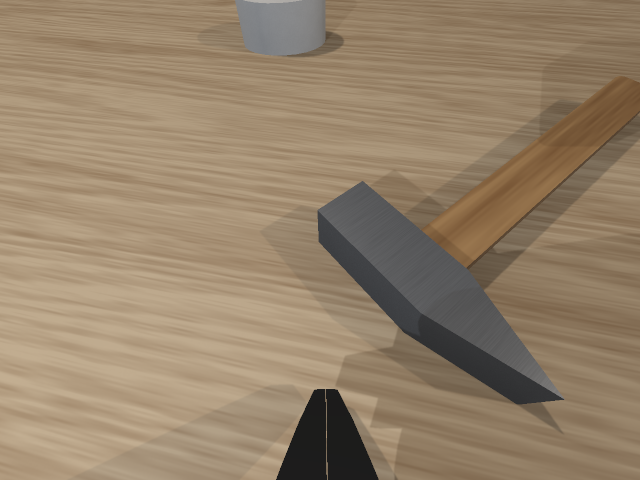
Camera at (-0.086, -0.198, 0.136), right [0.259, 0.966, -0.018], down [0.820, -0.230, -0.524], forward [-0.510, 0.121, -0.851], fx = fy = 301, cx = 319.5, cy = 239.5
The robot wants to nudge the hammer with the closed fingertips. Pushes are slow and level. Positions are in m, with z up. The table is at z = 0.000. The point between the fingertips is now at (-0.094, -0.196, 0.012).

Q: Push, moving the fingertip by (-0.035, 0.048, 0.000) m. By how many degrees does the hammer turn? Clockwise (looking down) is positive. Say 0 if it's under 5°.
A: 0

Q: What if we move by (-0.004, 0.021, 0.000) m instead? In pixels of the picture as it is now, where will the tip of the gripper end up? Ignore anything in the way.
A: (376, 368)

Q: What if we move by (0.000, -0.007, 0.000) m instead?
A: (308, 402)
